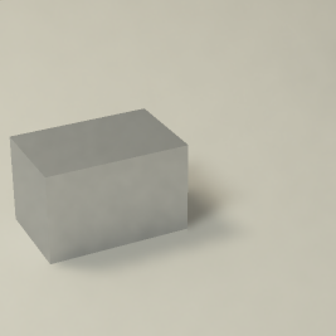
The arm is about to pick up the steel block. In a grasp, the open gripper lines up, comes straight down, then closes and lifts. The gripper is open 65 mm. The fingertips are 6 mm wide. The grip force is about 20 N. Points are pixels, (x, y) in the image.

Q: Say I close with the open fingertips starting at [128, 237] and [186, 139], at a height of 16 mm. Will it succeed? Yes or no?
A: No
